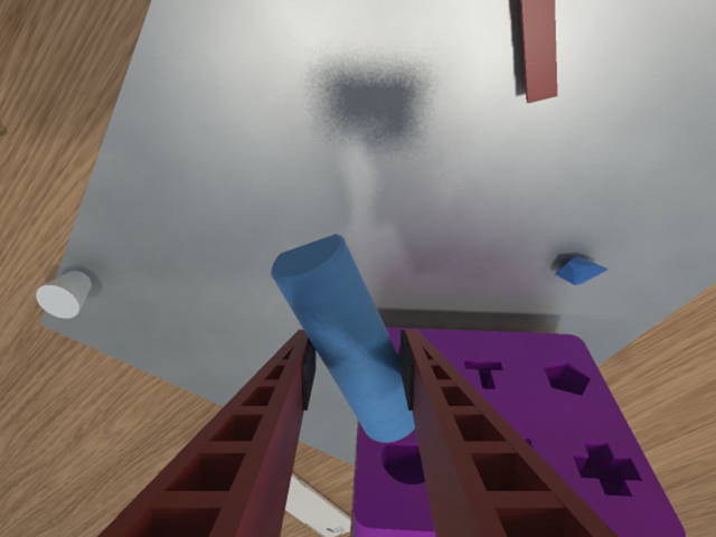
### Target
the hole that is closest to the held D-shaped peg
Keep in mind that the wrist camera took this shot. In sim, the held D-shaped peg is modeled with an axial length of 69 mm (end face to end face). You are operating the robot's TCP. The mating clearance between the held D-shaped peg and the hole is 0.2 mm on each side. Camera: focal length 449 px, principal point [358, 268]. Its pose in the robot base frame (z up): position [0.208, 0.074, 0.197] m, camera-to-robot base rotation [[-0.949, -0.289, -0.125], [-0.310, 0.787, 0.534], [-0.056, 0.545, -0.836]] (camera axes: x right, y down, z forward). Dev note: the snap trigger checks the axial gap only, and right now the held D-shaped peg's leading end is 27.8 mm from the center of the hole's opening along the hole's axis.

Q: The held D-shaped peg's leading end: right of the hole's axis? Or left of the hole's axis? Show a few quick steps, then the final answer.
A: Tip at [392, 415], hole at [409, 457]
Gap along the axis ≈ 27.8 mm
Pushed straight in, it lands at [389, 464]
Its miss has a component of 19.6 px left
Scale that way ≈ 2.68 px/mm
Offset = 19.6 / 2.68 = 7.3 mm
Answer: Left
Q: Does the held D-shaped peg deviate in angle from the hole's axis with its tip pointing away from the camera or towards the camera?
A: Away
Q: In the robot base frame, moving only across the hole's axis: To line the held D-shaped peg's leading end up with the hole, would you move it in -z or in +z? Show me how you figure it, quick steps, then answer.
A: Move right ≈ 7.3 mm, along [-0.95, -0.31, 0.10]
Move away from the camera ≈ 4.2 mm, along [-0.09, -0.03, -1.00]
z: 7.3 × 0.1 + 4.2 × -1.0 = -3.5 mm
Answer: -z
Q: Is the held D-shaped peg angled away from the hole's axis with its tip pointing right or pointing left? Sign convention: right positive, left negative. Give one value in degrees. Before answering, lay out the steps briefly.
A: Tip at [392, 415]
50 mm back along its center line: [335, 308]
If it were straight, that would be at [400, 298]
The difference has a component of 63.8 px left
At about 3.53 px/mm, that's 63.8 / 3.53 = 18.1 mm
Its back end leans asin(18.1 / 50) = 21° that way, so its tip points right
Answer: 21
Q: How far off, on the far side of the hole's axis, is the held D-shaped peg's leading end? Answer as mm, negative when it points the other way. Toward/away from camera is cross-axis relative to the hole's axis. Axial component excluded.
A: -4.2
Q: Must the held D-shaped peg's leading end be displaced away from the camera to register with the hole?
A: Yes
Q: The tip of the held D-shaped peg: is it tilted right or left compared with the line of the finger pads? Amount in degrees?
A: 21 degrees right
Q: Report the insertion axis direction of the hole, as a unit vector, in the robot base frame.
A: [-0.31, 0.95, 0.00]
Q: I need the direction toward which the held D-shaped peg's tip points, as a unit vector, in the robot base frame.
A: [-0.64, 0.77, -0.02]
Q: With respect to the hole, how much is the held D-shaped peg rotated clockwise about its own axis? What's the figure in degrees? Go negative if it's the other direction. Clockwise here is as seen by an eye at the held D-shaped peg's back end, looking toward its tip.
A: -3
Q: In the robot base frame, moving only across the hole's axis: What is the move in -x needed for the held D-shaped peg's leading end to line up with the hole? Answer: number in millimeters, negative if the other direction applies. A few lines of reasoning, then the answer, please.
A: Move right ≈ 7.3 mm, along [-0.95, -0.31, 0.10]
Move away from the camera ≈ 4.2 mm, along [-0.09, -0.03, -1.00]
x: 7.3 × -0.95 + 4.2 × -0.09 = -7.3 mm
Answer: 7.3
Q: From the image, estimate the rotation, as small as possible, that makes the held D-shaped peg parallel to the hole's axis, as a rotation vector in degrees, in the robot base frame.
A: [1, 0, -21]
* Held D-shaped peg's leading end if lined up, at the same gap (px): [414, 408]
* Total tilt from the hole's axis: 21 degrees
